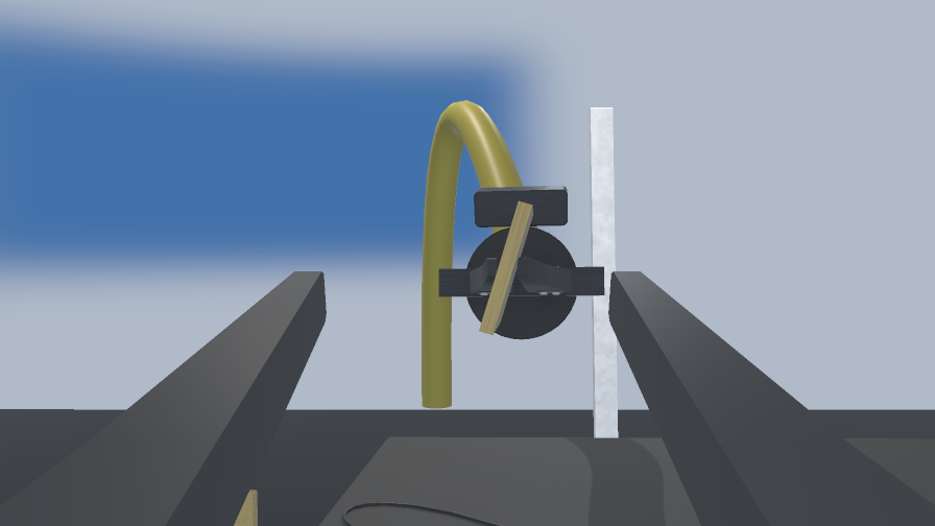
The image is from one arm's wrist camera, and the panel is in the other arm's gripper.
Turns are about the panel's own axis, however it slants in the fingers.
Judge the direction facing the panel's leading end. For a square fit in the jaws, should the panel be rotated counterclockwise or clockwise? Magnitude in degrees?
counterclockwise, 18°

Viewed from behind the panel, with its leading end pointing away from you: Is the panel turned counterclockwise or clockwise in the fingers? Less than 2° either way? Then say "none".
counterclockwise

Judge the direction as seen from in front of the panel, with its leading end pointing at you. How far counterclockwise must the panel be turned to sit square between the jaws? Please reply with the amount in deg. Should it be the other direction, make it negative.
18

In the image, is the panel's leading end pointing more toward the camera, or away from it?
toward
